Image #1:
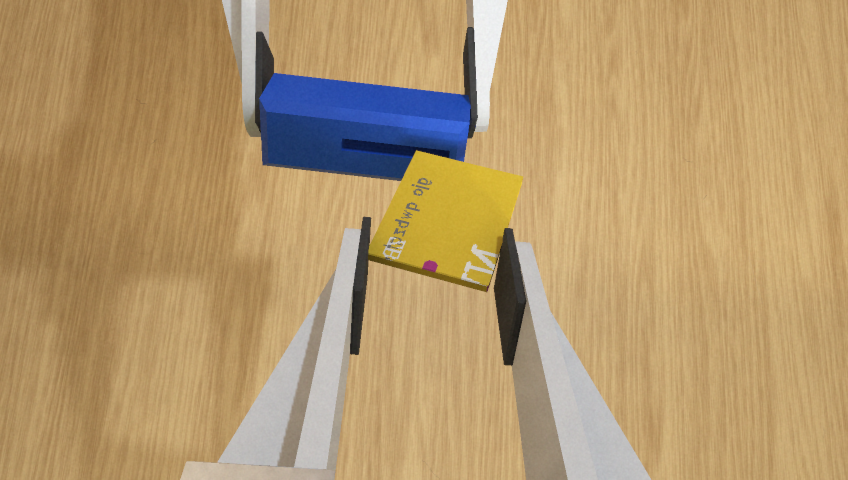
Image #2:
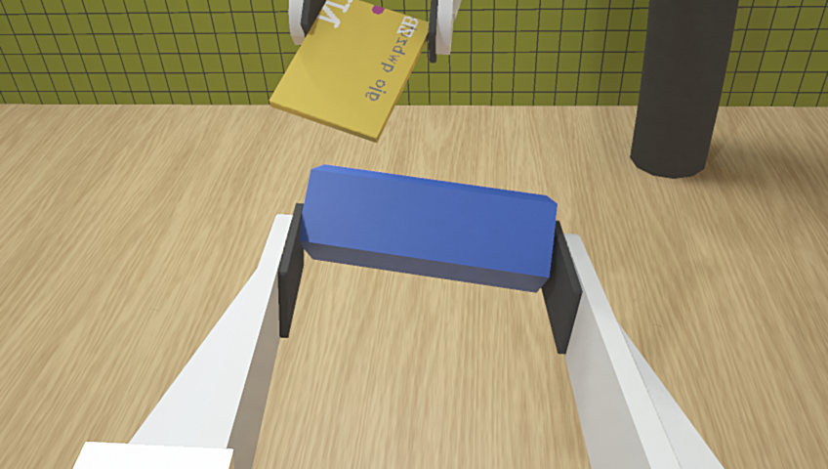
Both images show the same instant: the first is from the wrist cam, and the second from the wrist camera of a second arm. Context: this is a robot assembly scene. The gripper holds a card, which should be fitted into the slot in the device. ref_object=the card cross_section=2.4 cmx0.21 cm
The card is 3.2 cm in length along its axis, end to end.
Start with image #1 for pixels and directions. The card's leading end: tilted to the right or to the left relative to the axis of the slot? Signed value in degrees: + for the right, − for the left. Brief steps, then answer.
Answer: Leading end at (468, 166)
30 mm back along its center line: (429, 265)
If it were straight, that would be at (465, 248)
The difference has a component of 33.1 px to the left
At about 5.35 px/mm, that's 33.1 / 5.35 = 6.2 mm
Its rear end leans asin(6.2 / 30) = 12° that way, so its leading end points to the right
So: 12
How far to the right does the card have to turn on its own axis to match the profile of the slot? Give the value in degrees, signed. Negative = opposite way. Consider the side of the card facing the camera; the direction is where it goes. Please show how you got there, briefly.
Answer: Across its leading end, its midline runs from (416, 153) to (522, 179)
Matched to the slot, that would run from (416, 153) to (522, 179)
So it's rolled about 0°
So: 0
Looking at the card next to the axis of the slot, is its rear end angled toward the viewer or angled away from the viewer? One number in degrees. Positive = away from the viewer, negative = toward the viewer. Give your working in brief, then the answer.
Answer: If it were straight, the card would be seen about 30° from end-on
It's seen about 42° from end-on
Its rear end leans 42 - 30 = 12° away from the viewer, so its leading end points toward the viewer
So: 12
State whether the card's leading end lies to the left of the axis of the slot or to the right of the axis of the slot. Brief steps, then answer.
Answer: Leading end at (468, 166), slot at (395, 150)
Gap along the axis ≈ 9.7 mm
Pushed straight in, it lands at (469, 144)
Its miss has a component of 73.0 px to the right
Scale that way ≈ 4.36 px/mm
Offset = 73.0 / 4.36 = 16.7 mm
So: Right
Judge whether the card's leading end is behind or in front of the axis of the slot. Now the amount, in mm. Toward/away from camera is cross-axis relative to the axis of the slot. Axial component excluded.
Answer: In front, 3.9 mm
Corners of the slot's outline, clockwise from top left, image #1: (341, 138), (450, 150), (448, 162), (341, 150)
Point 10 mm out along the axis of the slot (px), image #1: (390, 172)
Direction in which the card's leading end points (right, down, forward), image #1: [0.29, -0.69, 0.66]
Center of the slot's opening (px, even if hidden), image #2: (396, 183)
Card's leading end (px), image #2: (322, 122)
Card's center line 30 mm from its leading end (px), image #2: (378, 16)
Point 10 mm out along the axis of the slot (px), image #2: (404, 138)
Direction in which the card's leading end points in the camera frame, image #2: [-0.36, 0.84, -0.40]
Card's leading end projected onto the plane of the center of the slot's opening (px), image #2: (313, 166)
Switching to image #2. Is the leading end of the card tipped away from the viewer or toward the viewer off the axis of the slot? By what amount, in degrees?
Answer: Toward, 9 deg
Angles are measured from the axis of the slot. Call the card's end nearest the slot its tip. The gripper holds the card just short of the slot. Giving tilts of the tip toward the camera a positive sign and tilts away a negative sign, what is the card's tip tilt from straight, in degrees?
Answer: +9°
